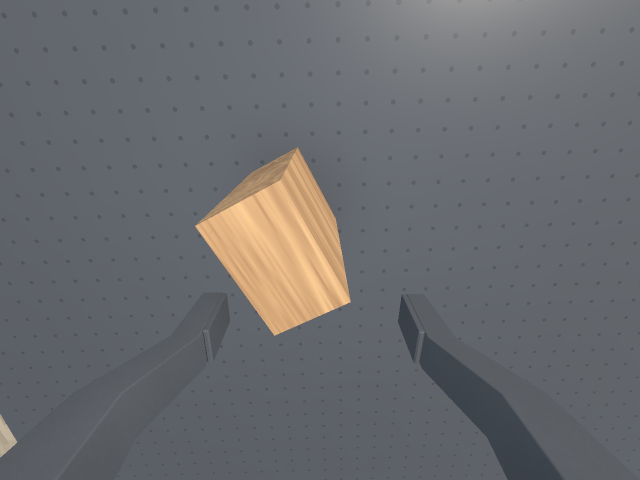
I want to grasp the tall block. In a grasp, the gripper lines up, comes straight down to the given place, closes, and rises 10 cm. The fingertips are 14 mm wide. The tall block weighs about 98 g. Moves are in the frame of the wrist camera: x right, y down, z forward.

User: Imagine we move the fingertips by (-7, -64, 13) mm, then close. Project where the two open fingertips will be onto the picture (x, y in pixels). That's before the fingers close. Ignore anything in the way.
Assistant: (221, 157) and (376, 160)

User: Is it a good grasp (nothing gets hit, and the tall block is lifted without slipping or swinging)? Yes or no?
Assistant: No

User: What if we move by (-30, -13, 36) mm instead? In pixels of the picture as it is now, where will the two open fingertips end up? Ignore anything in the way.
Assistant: (190, 266) and (323, 267)

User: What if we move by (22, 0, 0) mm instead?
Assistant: (284, 306) and (454, 308)
